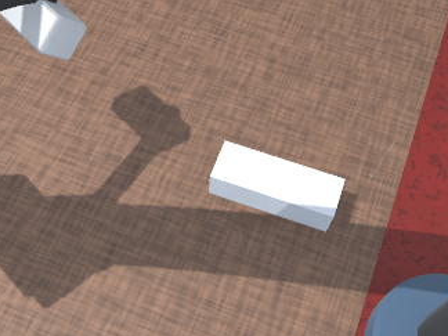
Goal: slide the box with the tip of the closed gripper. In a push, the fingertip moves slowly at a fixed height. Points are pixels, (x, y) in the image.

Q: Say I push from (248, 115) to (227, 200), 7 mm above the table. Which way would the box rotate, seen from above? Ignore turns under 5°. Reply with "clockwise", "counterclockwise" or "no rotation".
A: counterclockwise

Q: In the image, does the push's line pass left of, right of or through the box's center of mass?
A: Left of it

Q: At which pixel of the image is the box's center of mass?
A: (275, 186)
